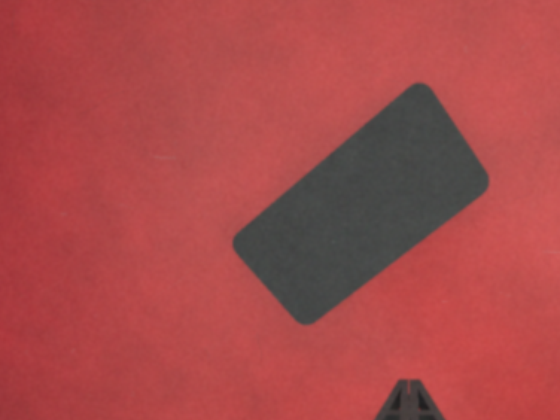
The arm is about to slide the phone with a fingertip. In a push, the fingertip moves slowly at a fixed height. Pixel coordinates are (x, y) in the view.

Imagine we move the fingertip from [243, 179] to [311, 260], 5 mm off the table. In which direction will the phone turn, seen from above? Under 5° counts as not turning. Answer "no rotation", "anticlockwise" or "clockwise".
anticlockwise
